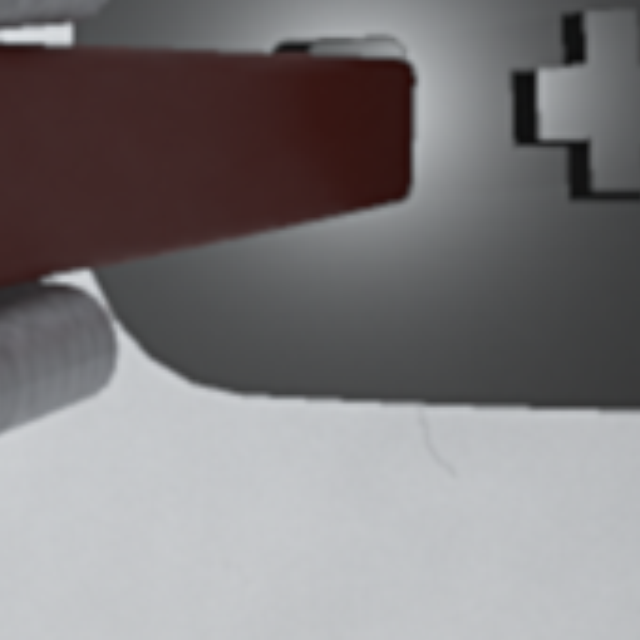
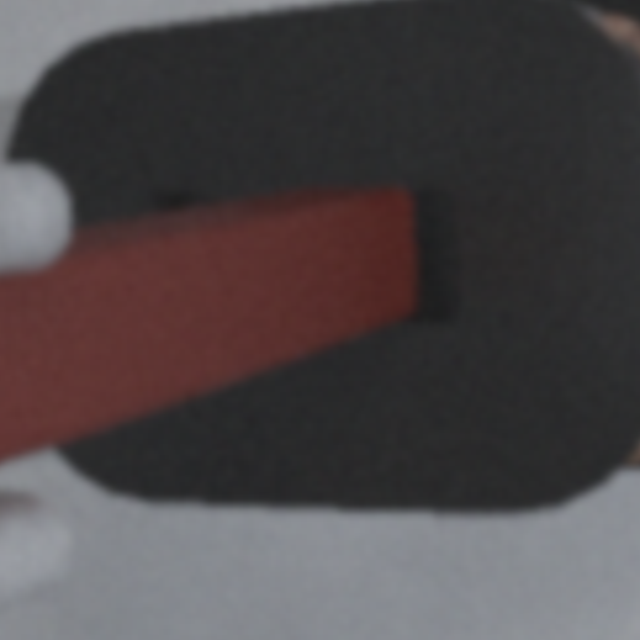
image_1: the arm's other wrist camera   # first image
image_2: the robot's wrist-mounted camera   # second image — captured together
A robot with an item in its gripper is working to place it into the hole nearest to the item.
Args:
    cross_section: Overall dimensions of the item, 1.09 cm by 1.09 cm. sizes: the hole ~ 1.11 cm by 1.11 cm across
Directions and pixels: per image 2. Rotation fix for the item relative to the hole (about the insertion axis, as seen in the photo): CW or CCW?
CCW
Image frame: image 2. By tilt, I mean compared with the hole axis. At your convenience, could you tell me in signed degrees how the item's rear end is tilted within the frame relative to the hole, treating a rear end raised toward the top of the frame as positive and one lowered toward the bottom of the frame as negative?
-2°
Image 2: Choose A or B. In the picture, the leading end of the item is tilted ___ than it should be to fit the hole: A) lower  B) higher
B
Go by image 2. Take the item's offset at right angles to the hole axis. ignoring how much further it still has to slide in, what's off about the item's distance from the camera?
it's too far
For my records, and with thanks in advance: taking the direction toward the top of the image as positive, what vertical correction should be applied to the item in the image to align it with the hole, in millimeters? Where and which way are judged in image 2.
-1 mm
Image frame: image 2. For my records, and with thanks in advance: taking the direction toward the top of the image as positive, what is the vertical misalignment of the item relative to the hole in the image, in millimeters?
+1 mm
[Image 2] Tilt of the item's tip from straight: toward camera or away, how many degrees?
Toward, 4°
